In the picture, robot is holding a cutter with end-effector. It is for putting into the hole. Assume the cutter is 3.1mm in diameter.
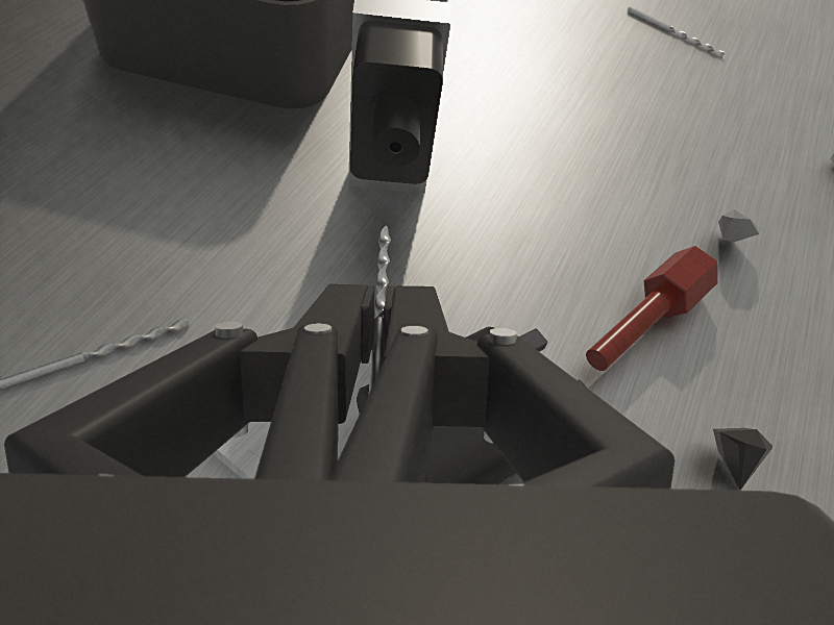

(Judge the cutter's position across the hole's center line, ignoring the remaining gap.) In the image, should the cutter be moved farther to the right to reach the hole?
Yes
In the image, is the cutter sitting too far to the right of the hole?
No
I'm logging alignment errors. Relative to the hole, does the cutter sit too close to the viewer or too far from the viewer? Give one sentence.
It sits too close to the viewer.
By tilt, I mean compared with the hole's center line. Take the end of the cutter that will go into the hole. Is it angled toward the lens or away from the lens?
Away from the lens
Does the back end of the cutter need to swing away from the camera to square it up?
Yes
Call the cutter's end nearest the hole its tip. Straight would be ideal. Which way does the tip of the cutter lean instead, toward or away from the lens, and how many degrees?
Away from the lens, 6°
